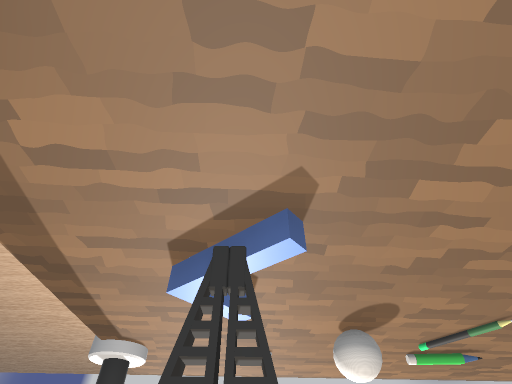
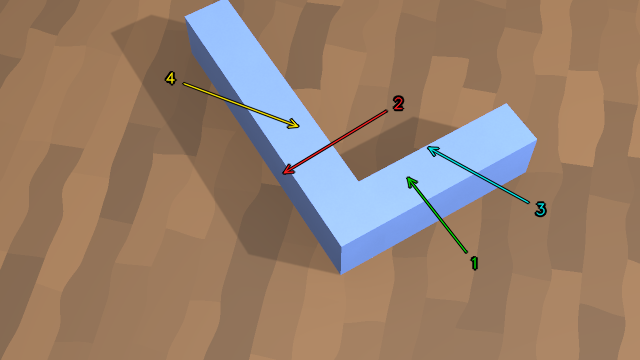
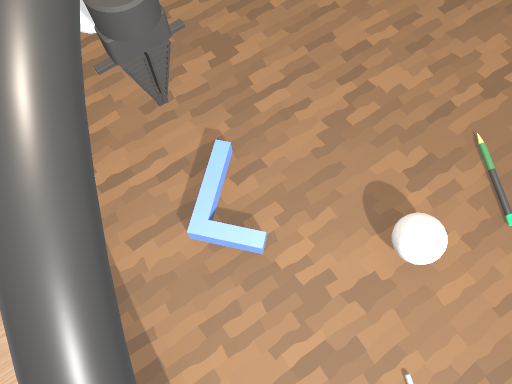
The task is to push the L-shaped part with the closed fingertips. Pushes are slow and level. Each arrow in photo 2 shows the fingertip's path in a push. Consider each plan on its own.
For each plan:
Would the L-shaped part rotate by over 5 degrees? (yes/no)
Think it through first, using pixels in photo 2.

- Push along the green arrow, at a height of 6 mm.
Center of mass: [337, 145]
Path: [466, 252] to [408, 178]
Looking along the push, its line passes 20 mm right of the center of mass.
Pushing on the right turns it counterclockwise.
Answer: yes

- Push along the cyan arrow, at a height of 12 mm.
Center of mass: [337, 145]
Path: [528, 202] to [429, 148]
Looking along the push, its line passes 23 mm right of the center of mass.
Pushing on the right turns it counterclockwise.
Answer: yes
